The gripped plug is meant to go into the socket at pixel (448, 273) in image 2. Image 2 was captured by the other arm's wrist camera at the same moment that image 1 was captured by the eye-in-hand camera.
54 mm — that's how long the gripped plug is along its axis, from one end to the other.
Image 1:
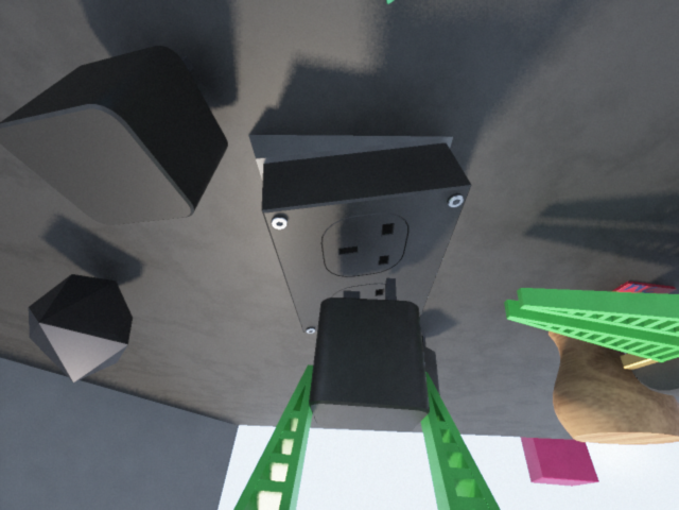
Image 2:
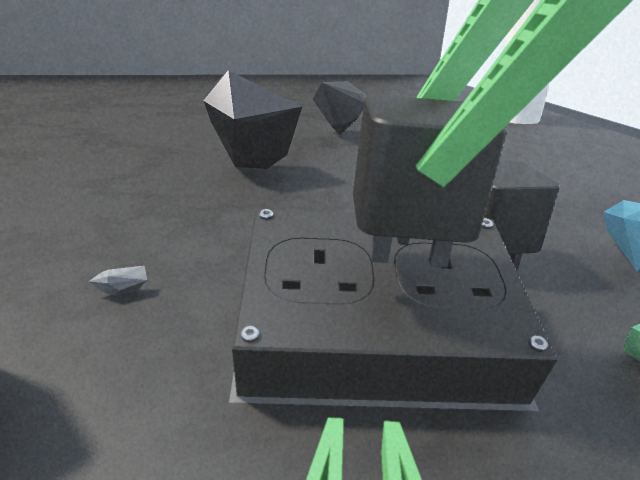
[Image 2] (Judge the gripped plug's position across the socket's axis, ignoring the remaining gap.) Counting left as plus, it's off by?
18.9 mm
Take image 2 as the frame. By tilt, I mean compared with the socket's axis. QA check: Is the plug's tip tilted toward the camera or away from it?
The tip is tilted 11° toward the camera.
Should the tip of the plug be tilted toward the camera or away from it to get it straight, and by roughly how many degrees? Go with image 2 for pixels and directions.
Away from the camera, 11°
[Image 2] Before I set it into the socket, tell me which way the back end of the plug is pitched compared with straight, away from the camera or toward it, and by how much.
Away from the camera by 11°
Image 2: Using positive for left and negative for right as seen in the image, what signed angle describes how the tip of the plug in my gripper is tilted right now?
-2°
